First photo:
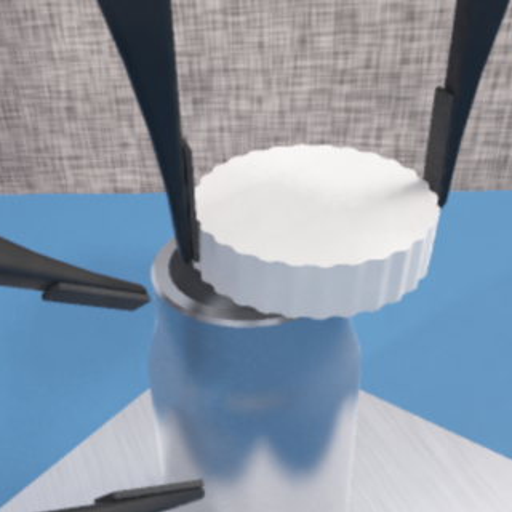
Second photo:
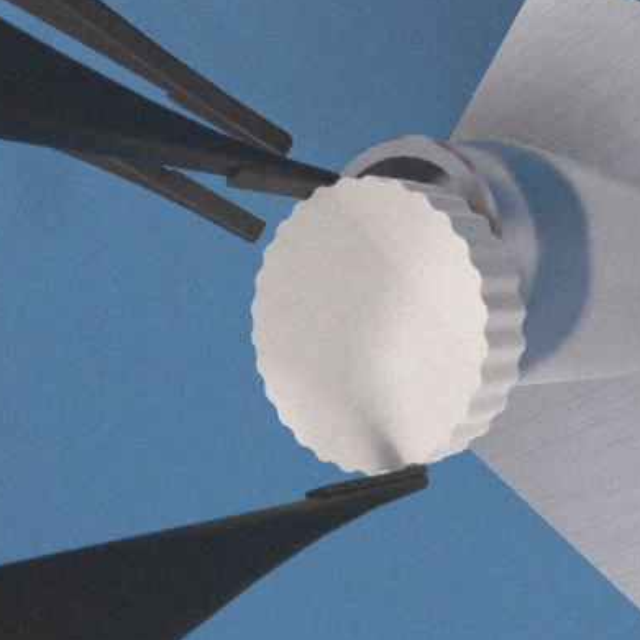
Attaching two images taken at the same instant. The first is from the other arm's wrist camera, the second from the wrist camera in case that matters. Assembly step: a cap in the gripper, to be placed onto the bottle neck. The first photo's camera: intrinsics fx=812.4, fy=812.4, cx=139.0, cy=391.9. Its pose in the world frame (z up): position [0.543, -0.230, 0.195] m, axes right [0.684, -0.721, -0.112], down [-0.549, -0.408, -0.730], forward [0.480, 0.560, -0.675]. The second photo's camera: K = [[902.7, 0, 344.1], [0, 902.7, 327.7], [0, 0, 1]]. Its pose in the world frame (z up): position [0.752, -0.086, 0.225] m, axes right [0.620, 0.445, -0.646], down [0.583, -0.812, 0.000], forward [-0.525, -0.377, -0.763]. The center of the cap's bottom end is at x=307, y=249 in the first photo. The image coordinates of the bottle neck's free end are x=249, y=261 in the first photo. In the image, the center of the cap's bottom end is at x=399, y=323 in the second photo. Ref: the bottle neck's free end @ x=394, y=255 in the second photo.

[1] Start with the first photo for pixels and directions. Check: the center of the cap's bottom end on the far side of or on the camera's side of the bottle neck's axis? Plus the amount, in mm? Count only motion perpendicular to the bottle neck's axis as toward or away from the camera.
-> far side, 2 mm
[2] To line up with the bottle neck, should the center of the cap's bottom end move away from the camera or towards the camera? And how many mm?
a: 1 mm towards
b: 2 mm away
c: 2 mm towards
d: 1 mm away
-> c
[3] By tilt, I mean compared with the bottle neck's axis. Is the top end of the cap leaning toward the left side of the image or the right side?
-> Right side
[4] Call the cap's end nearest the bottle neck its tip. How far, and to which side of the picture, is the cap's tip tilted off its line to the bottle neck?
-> 3° to the left
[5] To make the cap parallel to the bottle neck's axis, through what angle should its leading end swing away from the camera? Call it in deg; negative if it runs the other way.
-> 1
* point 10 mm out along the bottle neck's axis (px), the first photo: x=248, y=222
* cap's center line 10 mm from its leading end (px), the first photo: x=311, y=208
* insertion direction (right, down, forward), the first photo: [0.11, 0.73, 0.67]
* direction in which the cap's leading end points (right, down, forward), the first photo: [0.06, 0.74, 0.67]
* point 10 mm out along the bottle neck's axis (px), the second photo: x=360, y=252
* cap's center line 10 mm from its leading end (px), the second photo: x=365, y=326
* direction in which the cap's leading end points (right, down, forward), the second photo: [0.63, -0.05, 0.78]
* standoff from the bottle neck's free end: 2 mm
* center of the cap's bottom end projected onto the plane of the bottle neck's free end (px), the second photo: x=403, y=323
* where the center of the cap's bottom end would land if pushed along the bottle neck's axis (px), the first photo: x=307, y=254
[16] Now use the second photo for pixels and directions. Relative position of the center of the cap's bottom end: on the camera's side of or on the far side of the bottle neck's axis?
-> camera's side
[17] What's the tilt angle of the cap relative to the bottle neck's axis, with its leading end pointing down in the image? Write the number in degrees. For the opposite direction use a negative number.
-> -3
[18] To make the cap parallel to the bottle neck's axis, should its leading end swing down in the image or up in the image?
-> down
